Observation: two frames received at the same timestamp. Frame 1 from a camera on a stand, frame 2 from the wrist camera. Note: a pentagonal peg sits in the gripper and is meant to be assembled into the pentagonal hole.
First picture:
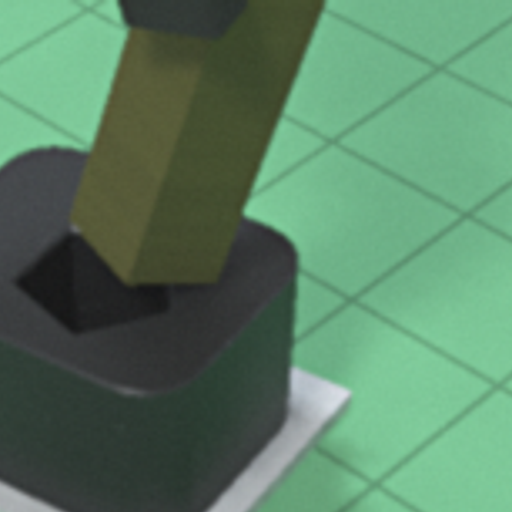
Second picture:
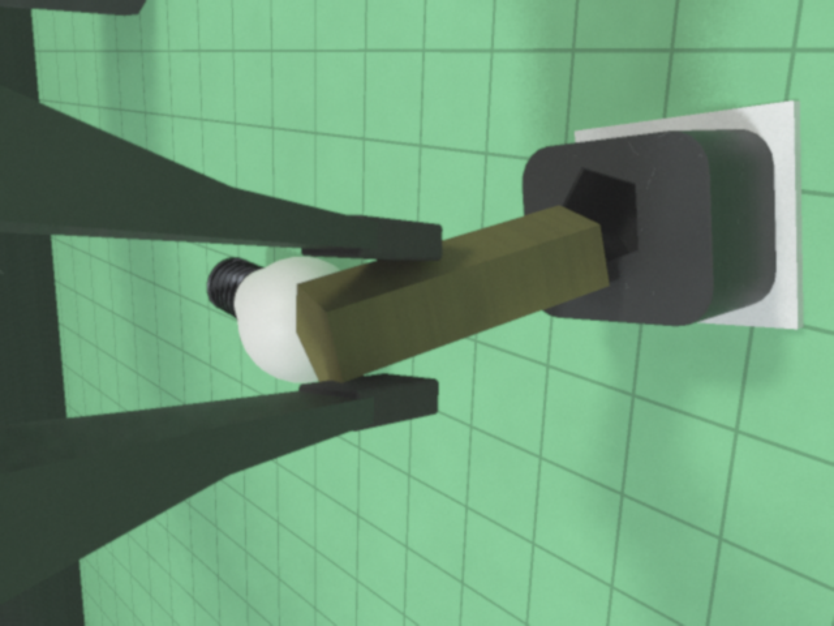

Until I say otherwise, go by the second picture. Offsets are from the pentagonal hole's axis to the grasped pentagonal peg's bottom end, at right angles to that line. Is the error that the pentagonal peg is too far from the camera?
Yes

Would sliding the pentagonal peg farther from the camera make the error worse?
Yes

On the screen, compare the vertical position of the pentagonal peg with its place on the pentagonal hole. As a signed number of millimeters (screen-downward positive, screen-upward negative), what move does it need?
-8 mm

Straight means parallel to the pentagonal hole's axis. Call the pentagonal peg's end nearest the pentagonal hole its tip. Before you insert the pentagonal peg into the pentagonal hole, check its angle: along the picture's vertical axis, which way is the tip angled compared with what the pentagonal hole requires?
Up

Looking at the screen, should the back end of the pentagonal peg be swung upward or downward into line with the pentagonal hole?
upward

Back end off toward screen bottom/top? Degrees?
Toward screen bottom, 7°

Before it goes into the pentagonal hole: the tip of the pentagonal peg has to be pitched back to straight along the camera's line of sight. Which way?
Away from the lens
